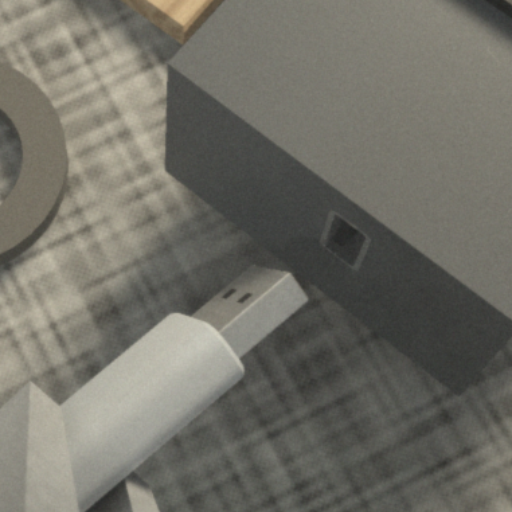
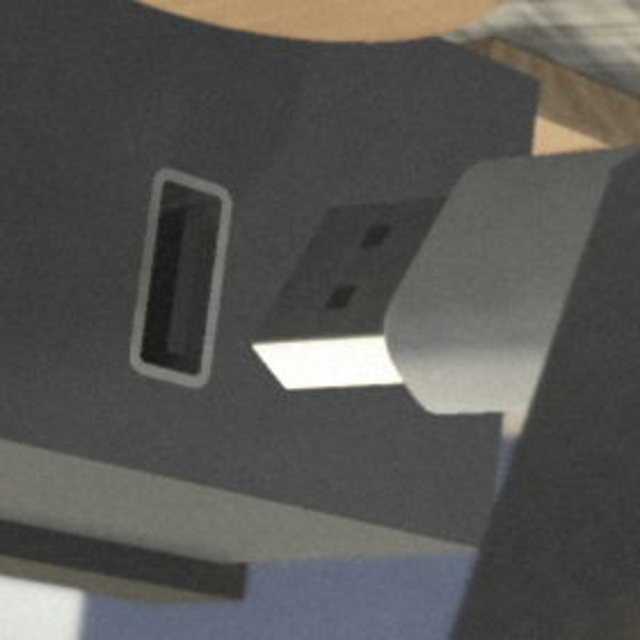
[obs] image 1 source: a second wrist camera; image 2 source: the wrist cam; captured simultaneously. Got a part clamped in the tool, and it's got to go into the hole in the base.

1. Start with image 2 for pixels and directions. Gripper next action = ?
Tilt the part's back end 3 degrees toward the top of the picture and 9 degrees to the near side, pivoting on its tip. Roll it 29 degrees counterclockwise, as seen from its back end. Move the part 2 mm toward the top of the picture and 2 mm to the near side. Then slide it straight in.
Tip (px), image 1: (280, 281)
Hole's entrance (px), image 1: (344, 240)
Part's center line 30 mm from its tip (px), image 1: (98, 434)
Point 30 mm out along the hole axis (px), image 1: (195, 417)
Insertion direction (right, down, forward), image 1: [0.65, -0.73, 0.20]
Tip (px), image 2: (307, 297)
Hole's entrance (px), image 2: (181, 278)
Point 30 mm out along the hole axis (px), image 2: (496, 226)
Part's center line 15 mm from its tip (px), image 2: (495, 283)
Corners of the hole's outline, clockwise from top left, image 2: (163, 178), (222, 198), (199, 378), (138, 361)
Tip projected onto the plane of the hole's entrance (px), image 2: (211, 311)
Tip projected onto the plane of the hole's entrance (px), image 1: (329, 224)
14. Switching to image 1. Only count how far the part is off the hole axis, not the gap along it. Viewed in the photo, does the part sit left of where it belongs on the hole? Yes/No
Yes
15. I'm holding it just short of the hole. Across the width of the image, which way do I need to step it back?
To the right.
